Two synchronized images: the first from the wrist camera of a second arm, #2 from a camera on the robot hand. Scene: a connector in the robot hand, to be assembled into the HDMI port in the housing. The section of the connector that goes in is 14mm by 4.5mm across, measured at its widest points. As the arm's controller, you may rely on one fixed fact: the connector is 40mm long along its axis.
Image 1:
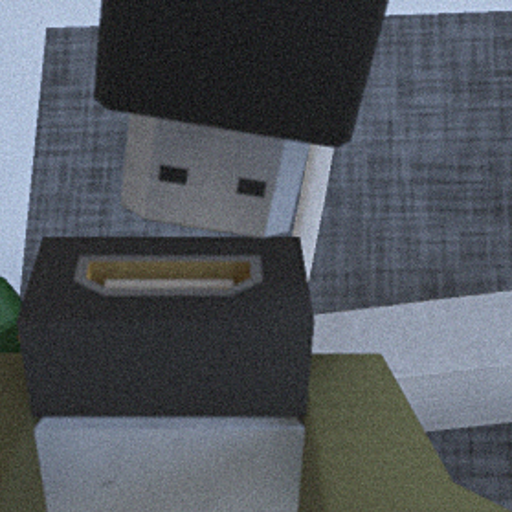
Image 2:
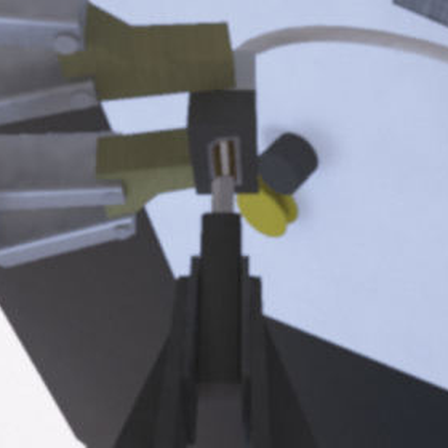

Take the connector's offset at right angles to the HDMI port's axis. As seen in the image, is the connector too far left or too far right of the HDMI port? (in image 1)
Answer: Too far right
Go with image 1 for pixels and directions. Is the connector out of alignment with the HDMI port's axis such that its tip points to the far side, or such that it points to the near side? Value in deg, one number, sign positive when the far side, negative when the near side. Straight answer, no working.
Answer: +1
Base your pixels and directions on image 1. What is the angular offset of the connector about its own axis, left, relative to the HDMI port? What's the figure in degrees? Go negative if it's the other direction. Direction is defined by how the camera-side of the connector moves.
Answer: +2
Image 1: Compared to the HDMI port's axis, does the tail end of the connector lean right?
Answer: Yes
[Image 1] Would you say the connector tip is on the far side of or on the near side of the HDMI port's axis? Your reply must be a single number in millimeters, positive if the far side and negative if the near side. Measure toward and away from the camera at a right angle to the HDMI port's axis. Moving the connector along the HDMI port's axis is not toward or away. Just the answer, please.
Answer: 0
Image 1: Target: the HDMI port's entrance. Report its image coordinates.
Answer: (168, 275)
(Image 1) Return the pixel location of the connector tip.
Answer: (204, 218)
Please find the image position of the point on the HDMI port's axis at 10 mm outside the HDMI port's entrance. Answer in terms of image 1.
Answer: (165, 165)
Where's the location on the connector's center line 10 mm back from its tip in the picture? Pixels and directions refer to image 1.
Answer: (225, 98)
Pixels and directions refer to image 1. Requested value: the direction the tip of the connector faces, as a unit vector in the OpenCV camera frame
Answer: [-0.16, 0.76, 0.63]
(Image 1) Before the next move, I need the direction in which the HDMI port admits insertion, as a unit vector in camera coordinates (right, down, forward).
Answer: [0.00, 0.78, 0.63]
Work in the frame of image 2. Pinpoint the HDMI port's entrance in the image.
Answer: (224, 161)
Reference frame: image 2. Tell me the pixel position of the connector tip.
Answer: (223, 191)
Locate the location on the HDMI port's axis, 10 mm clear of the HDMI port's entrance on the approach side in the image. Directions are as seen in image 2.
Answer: (223, 200)
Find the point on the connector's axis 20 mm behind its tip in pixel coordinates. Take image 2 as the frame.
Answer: (221, 283)
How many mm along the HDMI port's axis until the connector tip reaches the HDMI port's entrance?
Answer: 6 mm
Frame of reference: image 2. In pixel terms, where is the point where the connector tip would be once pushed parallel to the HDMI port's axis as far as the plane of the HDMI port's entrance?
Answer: (224, 170)
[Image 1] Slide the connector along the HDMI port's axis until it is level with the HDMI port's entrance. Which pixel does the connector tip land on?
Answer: (205, 277)
